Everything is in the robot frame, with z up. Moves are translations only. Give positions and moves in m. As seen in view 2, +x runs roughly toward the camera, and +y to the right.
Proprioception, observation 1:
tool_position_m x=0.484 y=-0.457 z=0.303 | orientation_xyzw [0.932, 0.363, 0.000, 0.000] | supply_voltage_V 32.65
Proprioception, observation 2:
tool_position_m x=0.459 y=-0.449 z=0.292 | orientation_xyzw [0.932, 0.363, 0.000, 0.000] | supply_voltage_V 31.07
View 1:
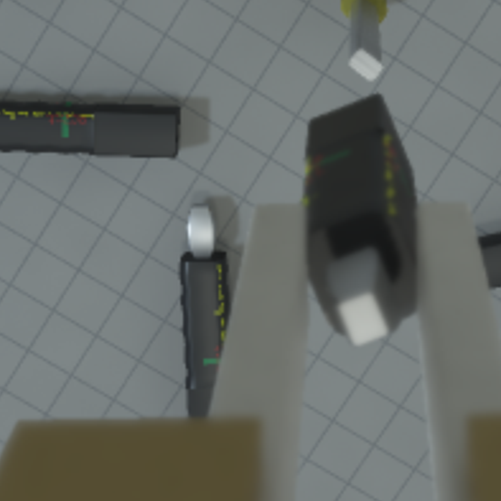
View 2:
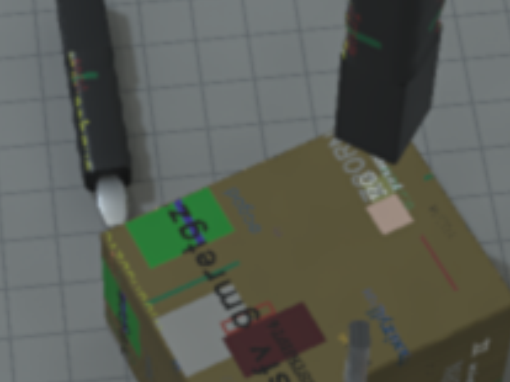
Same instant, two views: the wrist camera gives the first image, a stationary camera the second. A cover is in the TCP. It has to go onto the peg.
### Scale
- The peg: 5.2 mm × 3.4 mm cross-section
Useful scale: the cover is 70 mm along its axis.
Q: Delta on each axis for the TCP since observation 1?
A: x=-0.025 y=0.008 z=-0.011

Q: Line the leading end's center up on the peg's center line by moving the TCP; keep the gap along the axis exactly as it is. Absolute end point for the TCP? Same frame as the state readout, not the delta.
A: x=0.460 y=-0.449 z=0.292

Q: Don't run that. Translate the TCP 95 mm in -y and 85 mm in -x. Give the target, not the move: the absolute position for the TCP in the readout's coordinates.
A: x=0.374 y=-0.544 z=0.292
